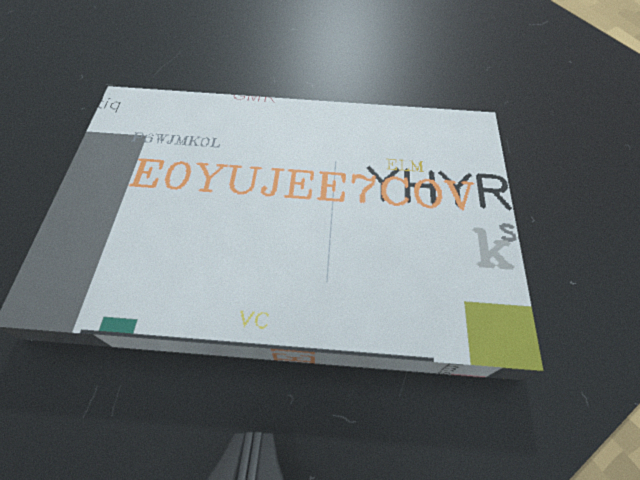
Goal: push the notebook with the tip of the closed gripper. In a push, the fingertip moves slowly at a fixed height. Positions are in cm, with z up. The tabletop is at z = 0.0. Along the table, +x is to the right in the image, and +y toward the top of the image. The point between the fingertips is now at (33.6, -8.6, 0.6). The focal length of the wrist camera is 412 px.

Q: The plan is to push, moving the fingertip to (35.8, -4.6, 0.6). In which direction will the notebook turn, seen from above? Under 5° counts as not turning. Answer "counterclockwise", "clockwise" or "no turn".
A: counterclockwise

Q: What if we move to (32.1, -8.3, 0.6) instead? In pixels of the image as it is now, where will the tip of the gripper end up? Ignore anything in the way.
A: (193, 441)
